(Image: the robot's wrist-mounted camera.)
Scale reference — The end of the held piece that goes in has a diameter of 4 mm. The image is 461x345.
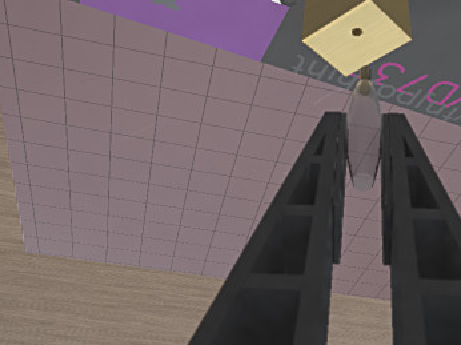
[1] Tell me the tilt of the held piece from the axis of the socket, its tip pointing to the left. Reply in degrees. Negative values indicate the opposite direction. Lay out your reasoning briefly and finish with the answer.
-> Tip at [365, 70]
50 mm back along its center line: [363, 143]
If it were straight, that would be at [368, 189]
The difference has a component of 3.6 px to the left
At about 3.38 px/mm, that's 3.6 / 3.38 = 1.1 mm
Its tail end leans asin(1.1 / 50) = 1° that way, so its tip points to the right
=> -1
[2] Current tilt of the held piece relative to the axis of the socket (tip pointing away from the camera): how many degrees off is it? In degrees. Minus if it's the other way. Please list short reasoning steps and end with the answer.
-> If it were straight, the held piece would be seen about 47° from end-on
It's seen about 25° from end-on
Its tail end leans 47 - 25 = 22° nearer to the camera, so its tip points further from the camera
=> 22
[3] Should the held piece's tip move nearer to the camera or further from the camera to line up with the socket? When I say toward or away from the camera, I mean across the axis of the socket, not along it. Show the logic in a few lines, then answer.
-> Tip at [365, 70], socket at [357, 32]
Gap along the axis ≈ 18.0 mm
Pushed straight in, it lands at [364, 36]
Its miss has a component of 4.0 px further from the camera
Scale that way ≈ 1.9 px/mm
Offset = 4.0 / 1.9 = 2.1 mm
=> Nearer
